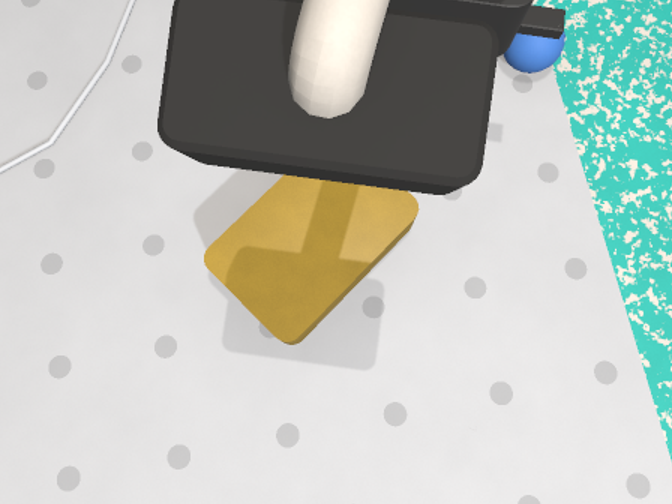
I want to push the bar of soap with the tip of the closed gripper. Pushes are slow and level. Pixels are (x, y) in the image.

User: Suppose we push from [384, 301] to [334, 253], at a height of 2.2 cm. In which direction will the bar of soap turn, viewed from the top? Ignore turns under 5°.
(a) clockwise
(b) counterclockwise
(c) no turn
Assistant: c
